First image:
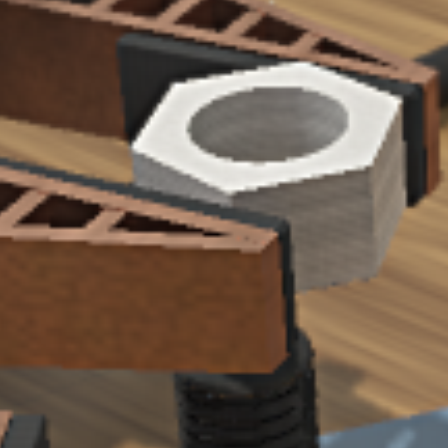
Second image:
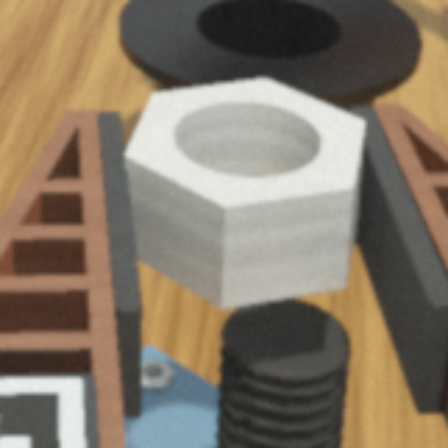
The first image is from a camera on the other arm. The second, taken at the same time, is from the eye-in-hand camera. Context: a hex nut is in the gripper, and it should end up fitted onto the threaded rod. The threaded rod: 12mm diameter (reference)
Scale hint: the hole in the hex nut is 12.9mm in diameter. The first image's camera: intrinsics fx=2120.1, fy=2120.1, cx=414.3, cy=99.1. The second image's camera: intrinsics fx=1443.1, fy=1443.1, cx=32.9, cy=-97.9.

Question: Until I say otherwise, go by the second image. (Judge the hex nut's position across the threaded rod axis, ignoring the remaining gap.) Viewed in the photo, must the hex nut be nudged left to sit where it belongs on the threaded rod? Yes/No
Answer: No
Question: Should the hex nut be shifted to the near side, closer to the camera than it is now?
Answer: Yes
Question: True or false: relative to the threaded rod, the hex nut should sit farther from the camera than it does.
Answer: False
